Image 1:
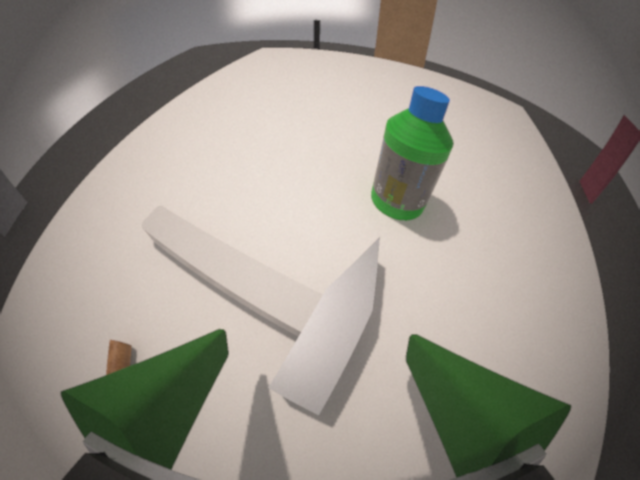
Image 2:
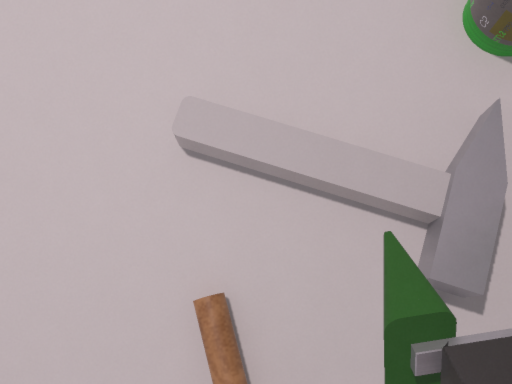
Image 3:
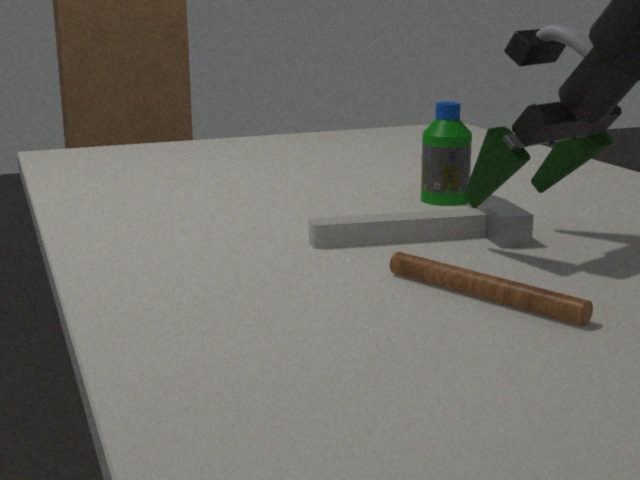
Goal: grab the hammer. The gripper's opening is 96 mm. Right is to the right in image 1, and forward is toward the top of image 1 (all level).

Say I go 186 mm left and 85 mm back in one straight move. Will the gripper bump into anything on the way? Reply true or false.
false
